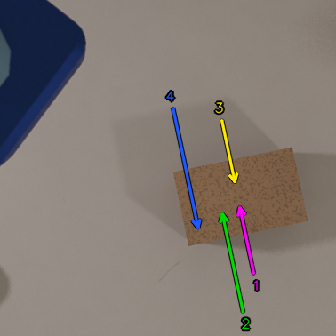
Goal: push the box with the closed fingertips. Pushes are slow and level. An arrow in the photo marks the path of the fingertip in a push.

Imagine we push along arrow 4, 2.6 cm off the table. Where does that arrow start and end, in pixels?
From (173, 108) to (198, 227)

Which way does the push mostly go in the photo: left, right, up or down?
down

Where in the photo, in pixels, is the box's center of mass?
(238, 196)

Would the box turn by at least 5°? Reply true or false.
true
